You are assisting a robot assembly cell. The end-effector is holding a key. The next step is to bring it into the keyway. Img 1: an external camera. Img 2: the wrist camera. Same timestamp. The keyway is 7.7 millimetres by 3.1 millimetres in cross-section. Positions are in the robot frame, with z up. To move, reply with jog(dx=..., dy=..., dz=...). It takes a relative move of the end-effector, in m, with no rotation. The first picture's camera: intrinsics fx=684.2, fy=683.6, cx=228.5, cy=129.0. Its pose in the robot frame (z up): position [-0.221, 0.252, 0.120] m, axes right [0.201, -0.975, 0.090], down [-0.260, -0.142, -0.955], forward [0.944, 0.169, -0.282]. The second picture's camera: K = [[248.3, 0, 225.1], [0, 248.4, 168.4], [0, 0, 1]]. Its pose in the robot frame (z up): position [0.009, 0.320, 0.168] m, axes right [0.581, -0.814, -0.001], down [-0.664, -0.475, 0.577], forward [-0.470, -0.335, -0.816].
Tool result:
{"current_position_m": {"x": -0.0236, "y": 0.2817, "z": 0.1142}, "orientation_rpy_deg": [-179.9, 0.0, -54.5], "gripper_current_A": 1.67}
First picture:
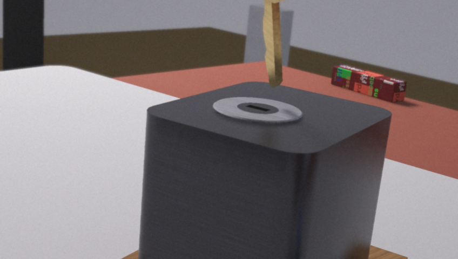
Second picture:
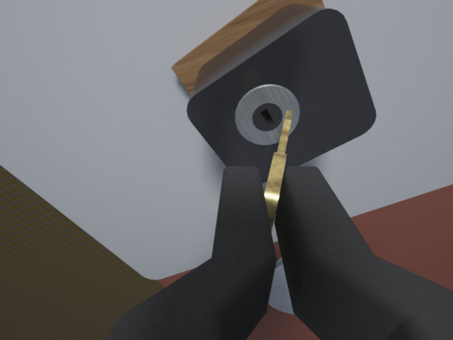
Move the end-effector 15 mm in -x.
jog(dx=-0.0150, dy=0.0000, dz=0.0000)
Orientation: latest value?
[-179.9, 0.0, -54.5]
